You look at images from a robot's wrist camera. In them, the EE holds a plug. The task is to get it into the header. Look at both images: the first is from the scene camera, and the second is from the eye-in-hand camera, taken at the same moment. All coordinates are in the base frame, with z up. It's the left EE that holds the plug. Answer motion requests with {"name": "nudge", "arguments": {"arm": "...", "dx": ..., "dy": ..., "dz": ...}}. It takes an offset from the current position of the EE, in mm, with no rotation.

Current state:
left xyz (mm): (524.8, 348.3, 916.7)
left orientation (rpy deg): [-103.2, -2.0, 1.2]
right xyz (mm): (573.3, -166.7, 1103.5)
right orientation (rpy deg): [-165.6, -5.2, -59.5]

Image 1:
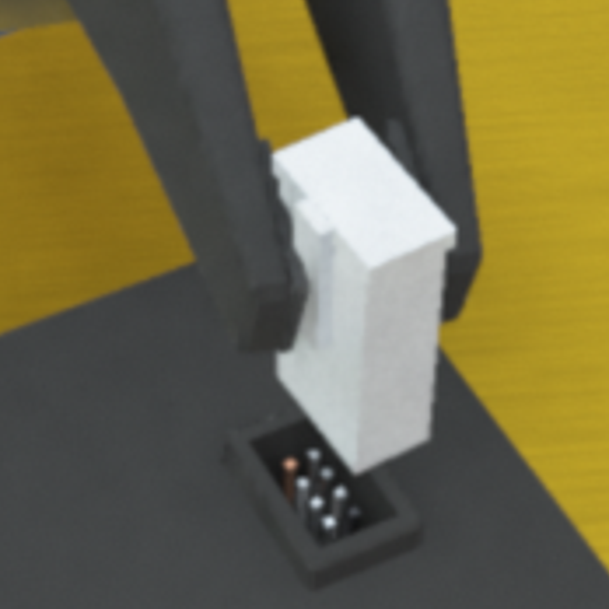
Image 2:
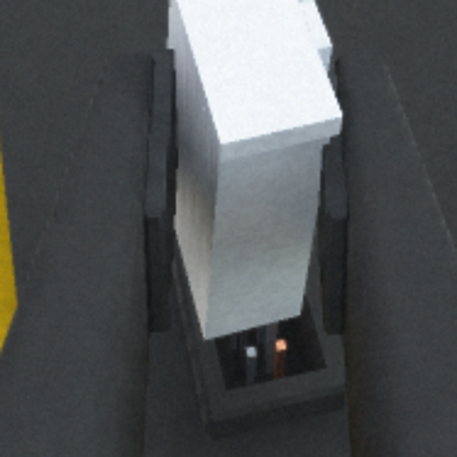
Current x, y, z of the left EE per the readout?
(524.8, 348.3, 916.7)
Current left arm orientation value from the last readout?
[-103.2, -2.0, 1.2]
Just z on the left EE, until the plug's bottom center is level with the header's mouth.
{"name": "nudge", "arguments": {"arm": "left", "dx": 0.0, "dy": 0.0, "dz": -8.4}}
